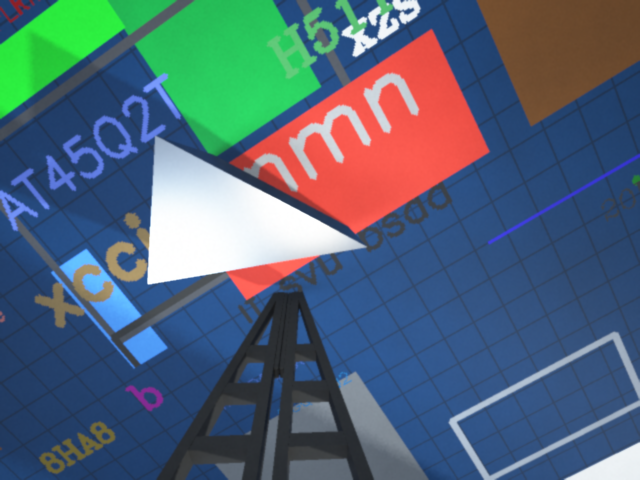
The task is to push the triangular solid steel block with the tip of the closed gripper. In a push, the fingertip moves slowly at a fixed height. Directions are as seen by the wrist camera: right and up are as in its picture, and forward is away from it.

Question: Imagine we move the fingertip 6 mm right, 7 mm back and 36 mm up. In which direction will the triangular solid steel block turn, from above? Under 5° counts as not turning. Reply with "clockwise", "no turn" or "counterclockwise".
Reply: counterclockwise
